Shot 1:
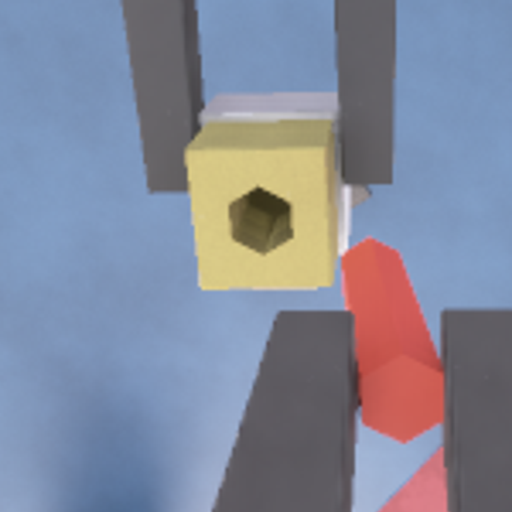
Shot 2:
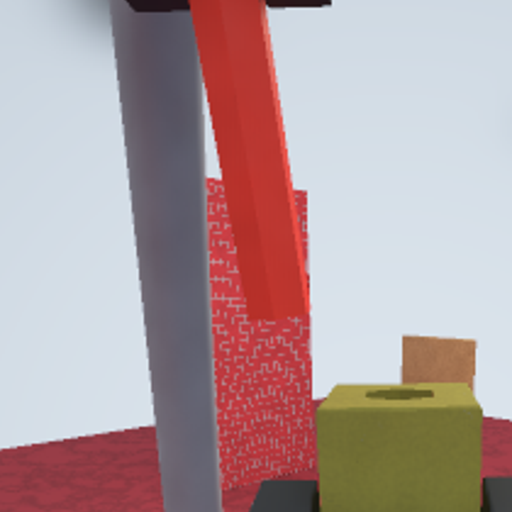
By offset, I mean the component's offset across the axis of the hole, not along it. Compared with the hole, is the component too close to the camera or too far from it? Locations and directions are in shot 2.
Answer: Too far
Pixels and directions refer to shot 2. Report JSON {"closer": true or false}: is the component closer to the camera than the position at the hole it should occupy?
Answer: {"closer": false}
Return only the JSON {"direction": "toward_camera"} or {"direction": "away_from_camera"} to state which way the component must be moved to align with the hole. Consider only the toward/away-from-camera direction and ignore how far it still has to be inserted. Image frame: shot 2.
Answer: {"direction": "toward_camera"}
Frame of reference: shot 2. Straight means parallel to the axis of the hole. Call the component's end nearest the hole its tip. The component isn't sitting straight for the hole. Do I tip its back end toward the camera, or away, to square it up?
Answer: Away
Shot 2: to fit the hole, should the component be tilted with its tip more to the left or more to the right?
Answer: left
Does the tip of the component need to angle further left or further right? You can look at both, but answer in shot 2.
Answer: Further left
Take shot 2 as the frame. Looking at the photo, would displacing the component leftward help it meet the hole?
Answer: No
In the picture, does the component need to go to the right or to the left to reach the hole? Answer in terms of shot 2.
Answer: It needs to go to the right.
